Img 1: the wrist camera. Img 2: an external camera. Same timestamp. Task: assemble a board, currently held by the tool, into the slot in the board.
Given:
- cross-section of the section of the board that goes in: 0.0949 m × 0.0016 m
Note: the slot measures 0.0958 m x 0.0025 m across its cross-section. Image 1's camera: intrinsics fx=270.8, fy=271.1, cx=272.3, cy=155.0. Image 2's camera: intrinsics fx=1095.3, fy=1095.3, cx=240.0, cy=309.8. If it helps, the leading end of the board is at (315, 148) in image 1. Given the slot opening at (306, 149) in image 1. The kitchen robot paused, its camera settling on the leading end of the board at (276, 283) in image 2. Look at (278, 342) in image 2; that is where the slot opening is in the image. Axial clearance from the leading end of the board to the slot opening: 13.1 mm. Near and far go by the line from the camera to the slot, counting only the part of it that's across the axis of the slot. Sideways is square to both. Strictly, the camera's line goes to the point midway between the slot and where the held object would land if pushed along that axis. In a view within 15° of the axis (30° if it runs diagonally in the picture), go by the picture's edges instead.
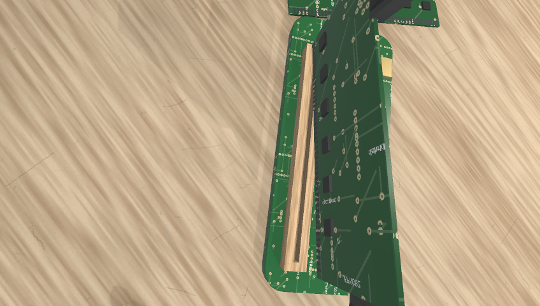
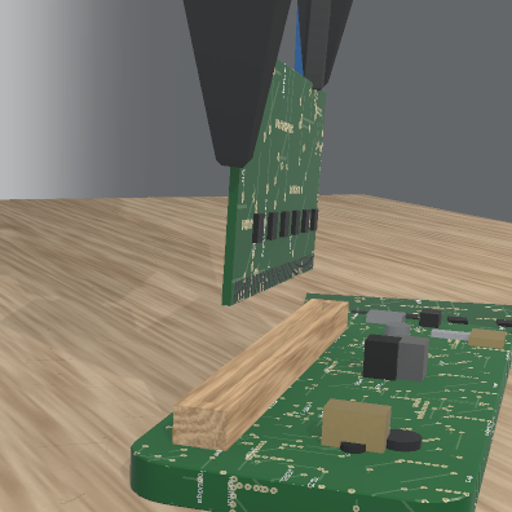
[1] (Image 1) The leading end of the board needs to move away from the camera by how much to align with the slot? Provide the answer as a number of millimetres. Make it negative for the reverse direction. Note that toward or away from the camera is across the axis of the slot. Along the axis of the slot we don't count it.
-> 1.7
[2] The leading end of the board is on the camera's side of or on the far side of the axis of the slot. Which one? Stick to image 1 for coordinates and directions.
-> Camera's side
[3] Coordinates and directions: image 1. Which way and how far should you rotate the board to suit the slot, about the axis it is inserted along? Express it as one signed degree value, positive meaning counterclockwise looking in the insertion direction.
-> -4°
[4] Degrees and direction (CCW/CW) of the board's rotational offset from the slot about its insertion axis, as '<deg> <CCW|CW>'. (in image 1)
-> 4 CCW
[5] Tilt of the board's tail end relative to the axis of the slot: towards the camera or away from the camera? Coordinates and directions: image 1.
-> Away
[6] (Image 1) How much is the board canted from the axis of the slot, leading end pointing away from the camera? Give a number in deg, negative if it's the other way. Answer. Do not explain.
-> -3
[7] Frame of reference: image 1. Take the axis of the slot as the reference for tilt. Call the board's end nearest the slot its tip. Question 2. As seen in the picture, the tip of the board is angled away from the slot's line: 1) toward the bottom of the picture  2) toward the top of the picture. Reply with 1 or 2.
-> 1
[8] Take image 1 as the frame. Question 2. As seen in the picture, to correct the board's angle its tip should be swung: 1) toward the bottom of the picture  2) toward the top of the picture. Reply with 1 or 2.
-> 2
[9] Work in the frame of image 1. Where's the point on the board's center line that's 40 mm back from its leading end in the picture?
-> (373, 105)
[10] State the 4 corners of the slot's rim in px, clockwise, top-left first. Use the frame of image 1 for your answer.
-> (313, 54), (318, 55), (299, 258), (293, 257)
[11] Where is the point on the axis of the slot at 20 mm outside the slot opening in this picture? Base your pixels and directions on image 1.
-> (324, 139)
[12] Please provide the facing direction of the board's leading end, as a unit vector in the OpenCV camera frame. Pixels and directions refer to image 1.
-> [-0.22, 0.25, 0.94]
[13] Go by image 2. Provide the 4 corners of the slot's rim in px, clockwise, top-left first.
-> (203, 398), (321, 303), (330, 304), (216, 400)
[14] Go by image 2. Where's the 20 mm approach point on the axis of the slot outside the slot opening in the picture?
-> (283, 249)
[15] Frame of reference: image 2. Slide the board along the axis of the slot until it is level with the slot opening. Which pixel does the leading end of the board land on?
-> (273, 344)
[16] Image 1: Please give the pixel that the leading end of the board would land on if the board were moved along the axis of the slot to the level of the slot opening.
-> (305, 153)
